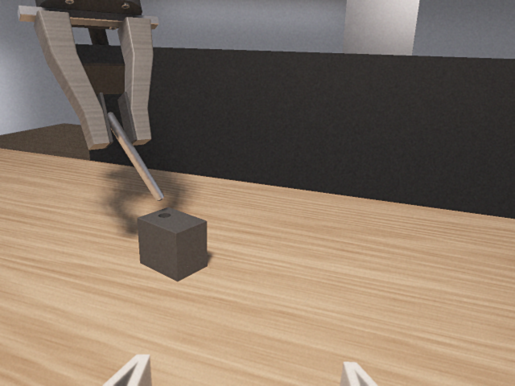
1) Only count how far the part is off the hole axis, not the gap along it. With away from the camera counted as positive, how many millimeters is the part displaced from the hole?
7 mm
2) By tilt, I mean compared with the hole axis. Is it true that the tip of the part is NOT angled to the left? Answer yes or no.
yes
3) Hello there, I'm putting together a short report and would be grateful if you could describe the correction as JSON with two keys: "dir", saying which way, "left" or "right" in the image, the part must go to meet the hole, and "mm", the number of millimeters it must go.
{"dir": "right", "mm": 2}
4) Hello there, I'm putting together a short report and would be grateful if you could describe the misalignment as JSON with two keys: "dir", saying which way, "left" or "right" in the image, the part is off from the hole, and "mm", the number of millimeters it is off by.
{"dir": "left", "mm": 2}
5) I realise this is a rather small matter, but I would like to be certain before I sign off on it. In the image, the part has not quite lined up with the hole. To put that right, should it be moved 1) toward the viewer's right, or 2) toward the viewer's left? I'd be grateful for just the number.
1
